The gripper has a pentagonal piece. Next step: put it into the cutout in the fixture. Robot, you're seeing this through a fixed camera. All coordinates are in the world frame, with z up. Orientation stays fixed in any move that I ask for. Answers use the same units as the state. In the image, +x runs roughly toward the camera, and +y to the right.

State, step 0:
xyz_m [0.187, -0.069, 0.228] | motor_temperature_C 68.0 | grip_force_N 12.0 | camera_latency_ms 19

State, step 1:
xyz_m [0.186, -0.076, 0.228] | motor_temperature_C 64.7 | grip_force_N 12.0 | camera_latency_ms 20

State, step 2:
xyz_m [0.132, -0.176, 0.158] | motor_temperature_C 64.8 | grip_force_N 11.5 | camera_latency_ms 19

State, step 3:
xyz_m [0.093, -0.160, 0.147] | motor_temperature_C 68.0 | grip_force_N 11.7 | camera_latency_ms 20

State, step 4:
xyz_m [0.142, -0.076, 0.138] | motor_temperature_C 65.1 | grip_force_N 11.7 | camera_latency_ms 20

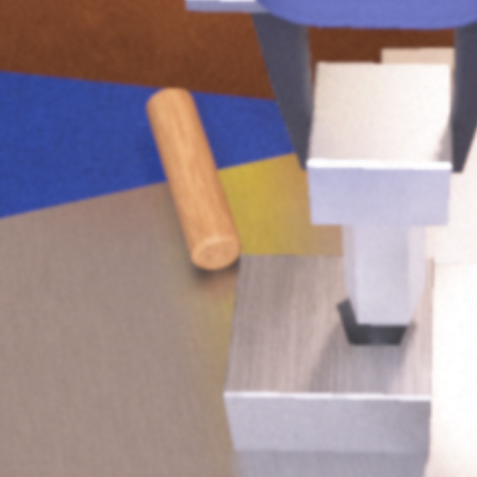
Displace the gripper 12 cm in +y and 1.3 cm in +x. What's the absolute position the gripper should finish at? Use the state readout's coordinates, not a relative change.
[0.155, 0.044, 0.138]

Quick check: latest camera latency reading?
20 ms

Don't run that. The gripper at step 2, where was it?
[0.132, -0.176, 0.158]

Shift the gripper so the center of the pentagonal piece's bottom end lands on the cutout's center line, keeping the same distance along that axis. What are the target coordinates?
[0.143, -0.080, 0.138]
